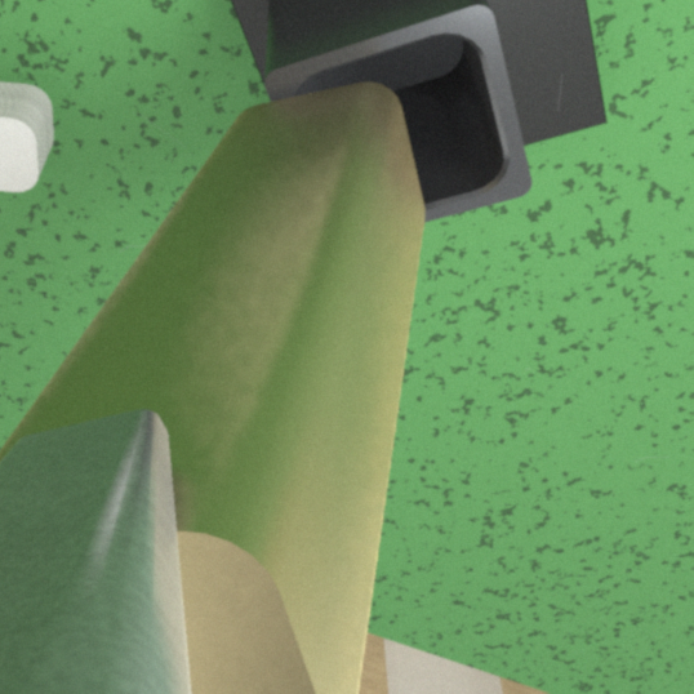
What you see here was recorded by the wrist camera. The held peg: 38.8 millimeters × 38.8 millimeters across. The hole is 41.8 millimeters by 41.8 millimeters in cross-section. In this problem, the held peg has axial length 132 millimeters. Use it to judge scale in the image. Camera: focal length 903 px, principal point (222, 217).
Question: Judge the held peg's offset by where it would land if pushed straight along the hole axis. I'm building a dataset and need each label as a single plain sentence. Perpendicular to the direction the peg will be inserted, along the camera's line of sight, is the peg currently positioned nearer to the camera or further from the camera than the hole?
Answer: It is positioned further from the camera.

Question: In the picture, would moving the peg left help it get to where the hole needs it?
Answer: No

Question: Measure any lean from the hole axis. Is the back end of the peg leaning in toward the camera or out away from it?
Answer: toward

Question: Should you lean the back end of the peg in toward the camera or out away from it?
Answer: away

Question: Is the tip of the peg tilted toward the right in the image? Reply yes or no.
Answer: yes

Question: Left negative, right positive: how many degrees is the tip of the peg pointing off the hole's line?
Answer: 9°

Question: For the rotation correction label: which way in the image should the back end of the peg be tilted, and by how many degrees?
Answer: Right, 9°

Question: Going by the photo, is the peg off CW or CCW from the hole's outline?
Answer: It's off 3° CW.
